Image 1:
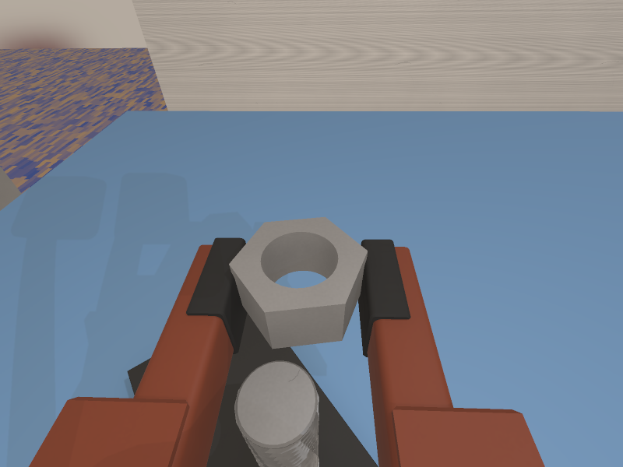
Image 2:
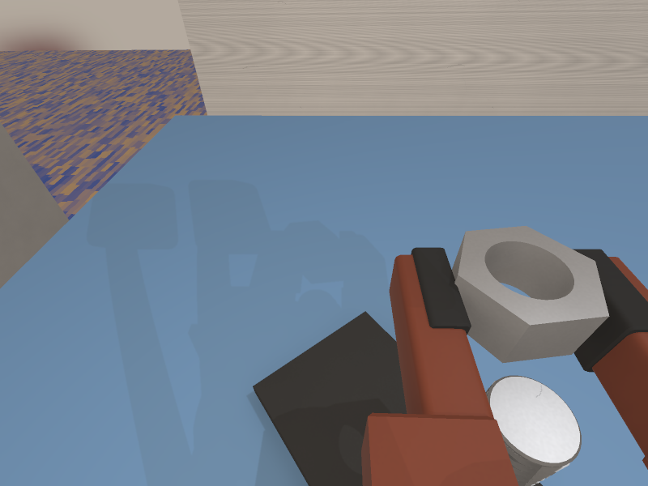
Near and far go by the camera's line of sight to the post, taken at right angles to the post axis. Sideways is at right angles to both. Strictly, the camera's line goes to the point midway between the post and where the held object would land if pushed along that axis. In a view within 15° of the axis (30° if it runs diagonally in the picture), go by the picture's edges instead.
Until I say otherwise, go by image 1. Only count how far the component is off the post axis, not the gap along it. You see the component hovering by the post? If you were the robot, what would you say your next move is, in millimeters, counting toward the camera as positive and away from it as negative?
+27.9 mm

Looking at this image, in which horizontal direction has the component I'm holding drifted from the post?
To the right.
